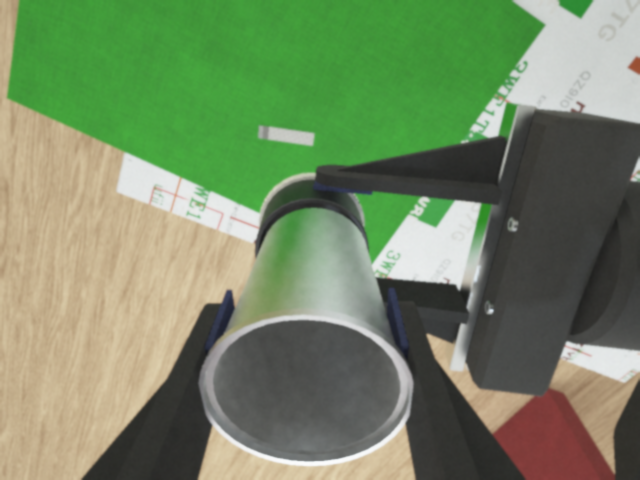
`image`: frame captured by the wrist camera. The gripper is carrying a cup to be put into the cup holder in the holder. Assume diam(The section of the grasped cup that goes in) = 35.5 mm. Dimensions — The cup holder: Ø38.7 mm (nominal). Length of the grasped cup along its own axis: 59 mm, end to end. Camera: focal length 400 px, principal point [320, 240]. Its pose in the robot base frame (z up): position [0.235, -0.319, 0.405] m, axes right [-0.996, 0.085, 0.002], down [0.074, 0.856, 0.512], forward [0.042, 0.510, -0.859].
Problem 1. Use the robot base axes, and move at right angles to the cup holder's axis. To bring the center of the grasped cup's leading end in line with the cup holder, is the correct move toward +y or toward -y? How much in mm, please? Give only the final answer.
+y, 3 mm
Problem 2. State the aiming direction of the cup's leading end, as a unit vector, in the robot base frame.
[-0.02, 0.04, -1.00]
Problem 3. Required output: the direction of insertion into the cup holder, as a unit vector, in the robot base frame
[0.03, 0.11, -0.99]
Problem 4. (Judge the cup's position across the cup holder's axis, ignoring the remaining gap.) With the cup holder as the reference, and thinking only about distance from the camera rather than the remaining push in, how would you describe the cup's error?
Closer to the camera than the target
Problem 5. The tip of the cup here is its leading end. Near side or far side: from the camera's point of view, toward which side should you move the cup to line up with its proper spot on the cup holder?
Far side
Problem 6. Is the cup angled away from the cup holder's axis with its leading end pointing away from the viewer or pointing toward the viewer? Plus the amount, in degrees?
Toward, 4°
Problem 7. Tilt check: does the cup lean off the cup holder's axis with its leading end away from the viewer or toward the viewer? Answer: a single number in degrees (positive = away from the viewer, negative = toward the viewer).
-4
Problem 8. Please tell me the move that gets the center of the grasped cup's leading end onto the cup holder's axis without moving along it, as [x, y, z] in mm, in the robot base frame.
[1.1, 3.4, 0.4]
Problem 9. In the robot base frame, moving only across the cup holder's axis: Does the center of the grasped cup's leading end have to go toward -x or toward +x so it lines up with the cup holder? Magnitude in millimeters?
+x, 1 mm
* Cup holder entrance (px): [311, 253]
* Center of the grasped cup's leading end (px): [314, 256]
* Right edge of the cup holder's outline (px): [364, 252]
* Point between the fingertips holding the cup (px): [311, 316]
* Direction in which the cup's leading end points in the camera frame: [0.02, -0.48, 0.88]
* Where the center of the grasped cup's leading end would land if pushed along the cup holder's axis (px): [314, 244]
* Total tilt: 5°
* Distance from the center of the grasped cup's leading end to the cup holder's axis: 4 mm
